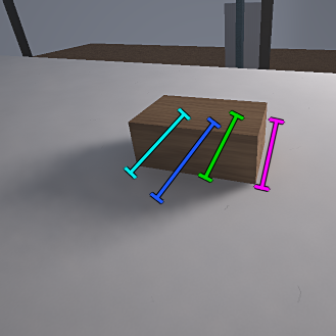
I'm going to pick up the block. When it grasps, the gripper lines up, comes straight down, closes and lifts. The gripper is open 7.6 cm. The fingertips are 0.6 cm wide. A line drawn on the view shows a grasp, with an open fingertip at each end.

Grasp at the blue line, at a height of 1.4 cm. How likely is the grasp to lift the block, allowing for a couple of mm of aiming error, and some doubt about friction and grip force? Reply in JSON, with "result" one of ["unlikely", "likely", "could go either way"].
{"result": "unlikely"}
